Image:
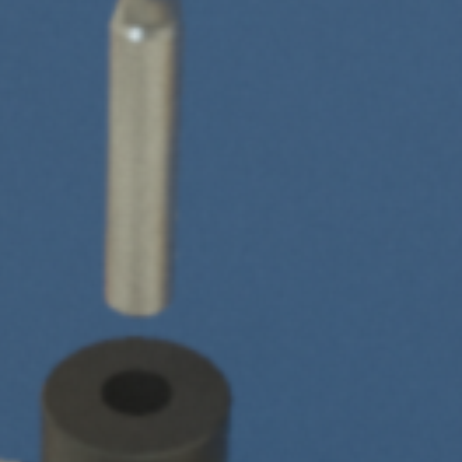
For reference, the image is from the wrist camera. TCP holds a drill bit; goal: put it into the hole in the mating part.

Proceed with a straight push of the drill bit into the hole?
Yes. It's lined up and straight, so guide it straight in.
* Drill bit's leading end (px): [139, 300]
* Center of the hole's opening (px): [136, 392]
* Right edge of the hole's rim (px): [173, 392]
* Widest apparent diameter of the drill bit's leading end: 55 px
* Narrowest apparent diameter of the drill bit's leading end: 32 px
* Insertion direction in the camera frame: [-0.05, 0.91, 0.40]
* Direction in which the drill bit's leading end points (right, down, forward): [-0.05, 0.91, 0.40]
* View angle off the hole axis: 52°
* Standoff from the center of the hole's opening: 11.4 mm
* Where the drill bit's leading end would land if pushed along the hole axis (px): [136, 392]
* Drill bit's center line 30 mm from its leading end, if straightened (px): [147, 28]
